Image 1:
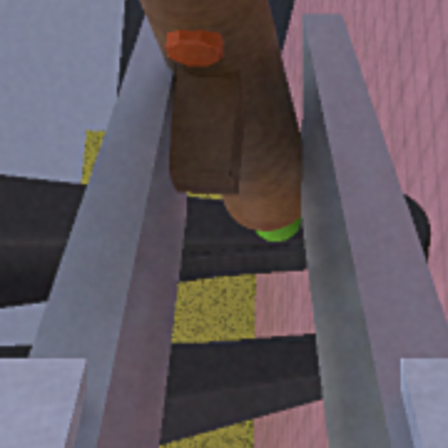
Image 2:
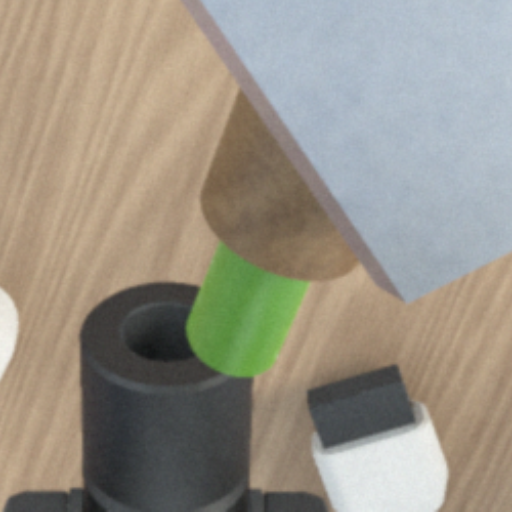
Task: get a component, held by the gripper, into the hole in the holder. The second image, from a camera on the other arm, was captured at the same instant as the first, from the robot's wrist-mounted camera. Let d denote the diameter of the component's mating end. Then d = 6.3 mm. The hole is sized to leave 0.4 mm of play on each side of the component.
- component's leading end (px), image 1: [277, 217]
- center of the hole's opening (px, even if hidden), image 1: [378, 227]
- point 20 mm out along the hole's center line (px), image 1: [384, 131]
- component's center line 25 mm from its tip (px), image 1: [252, 141]
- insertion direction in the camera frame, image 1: [0.03, 0.72, 0.70]
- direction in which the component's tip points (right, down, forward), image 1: [0.13, 0.49, 0.86]
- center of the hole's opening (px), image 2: [167, 330]
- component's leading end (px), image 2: [230, 341]
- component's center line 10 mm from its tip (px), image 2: [278, 228]
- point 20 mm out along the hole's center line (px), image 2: [168, 106]
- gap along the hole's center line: 9.5 mm
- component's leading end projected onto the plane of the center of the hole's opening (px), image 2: [227, 455]
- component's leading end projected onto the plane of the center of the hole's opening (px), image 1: [278, 261]
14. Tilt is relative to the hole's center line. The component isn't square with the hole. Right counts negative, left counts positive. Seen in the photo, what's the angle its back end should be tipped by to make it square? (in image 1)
-5°
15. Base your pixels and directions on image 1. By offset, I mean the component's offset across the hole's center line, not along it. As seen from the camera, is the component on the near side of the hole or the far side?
near
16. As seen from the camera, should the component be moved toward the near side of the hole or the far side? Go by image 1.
far
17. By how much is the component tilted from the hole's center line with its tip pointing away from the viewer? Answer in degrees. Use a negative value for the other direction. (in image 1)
17
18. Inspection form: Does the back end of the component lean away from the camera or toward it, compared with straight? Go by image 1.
The back end leans 17° toward the camera.
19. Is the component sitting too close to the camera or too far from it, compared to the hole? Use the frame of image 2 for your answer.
Too close
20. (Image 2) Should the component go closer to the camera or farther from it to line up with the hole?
Farther
